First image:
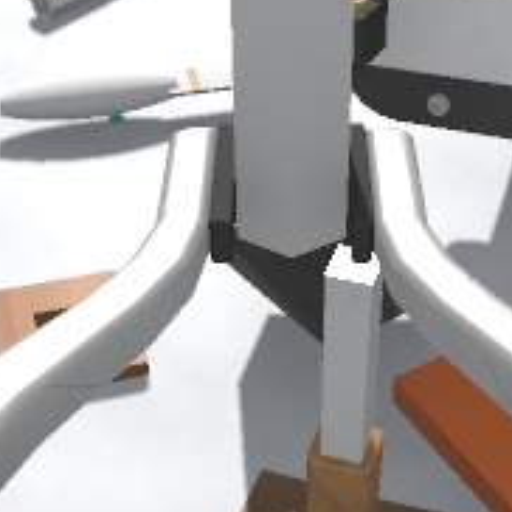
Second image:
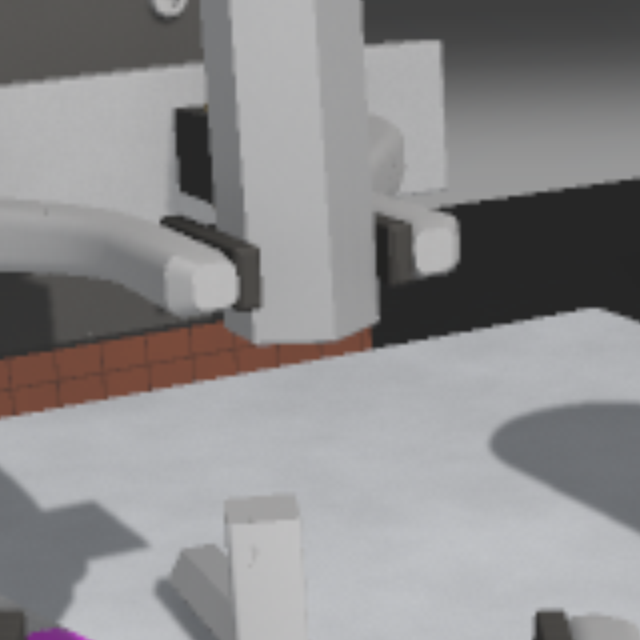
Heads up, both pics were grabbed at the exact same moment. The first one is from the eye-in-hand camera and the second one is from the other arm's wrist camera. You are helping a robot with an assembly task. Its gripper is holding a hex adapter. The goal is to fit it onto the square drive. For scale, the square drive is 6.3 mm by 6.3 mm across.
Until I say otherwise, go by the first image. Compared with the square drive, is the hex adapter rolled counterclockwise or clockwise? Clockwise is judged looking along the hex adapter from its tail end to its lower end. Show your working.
Across its lower end, its midline runs from (238, 219) to (344, 220)
Matched to the square drive, that would run from (242, 209) to (342, 231)
So it's rolled about 19° counterclockwise
So: Counterclockwise

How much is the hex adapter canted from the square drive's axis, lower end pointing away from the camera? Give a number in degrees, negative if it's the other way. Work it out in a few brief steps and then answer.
Lower end at (291, 220)
20 mm back along its center line: (292, 71)
If it were straight, that would be at (291, 71)
The difference has a component of 0.1 px closer to the camera
At about 4.86 px/mm, that's 0.1 / 4.86 = 0.0 mm
Its tail end leans asin(0.0 / 20) = 0° that way
So: 0

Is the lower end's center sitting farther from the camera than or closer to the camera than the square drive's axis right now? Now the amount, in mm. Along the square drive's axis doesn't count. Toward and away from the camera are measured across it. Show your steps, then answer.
The first image: lower end at (291, 220), square drive at (355, 264)
The second image: lower end at (301, 326), square drive at (261, 508)
Let g be the gap along the axis, d the offset away from the first image's camera, and s the offset to the right in the first image
s ≈ -7.9 mm
In the first image it looks 4.7 mm out along the axis: 0.76 g + 0.65 d + 0.02 s = 4.7
In the second image it looks 16.0 mm out along the axis: 0.93 g - 0.34 d - 0.12 s = 16.0
Solving: g = 13.3 mm, d = -8.0 mm
So: Closer, 8.0 mm

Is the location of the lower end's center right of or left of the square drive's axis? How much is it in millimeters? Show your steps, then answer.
Lower end at (291, 220), square drive at (355, 264)
Gap along the axis ≈ 13.3 mm
Pushed straight on, it lands at (291, 304)
Its miss has a component of 62.9 px left
Scale that way ≈ 8.01 px/mm
Offset = 62.9 / 8.01 = 7.9 mm
So: Left, 7.9 mm
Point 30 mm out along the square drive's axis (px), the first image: (363, 62)
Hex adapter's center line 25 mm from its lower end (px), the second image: (283, 49)
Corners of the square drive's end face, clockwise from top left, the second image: (222, 499), (294, 492), (301, 518), (226, 525)
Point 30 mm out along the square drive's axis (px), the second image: (236, 164)
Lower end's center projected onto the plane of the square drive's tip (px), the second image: (310, 466)

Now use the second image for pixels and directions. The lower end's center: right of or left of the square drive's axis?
Right

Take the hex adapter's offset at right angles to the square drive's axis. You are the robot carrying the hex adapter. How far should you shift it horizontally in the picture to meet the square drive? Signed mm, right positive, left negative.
-4.6 mm
